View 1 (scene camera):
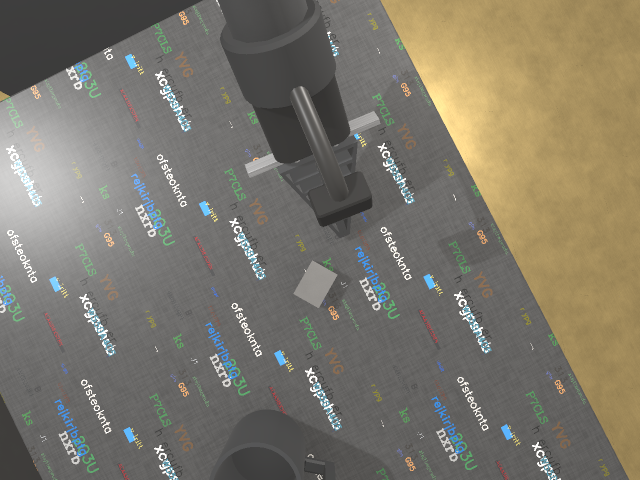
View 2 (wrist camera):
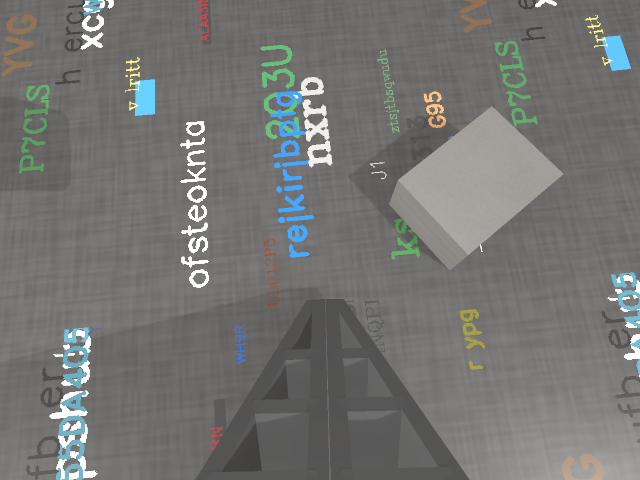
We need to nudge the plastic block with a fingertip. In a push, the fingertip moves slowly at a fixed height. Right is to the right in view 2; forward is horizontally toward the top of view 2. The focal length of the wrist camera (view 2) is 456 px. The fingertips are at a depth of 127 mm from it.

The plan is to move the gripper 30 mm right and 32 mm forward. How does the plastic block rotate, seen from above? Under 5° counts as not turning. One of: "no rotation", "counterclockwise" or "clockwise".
clockwise
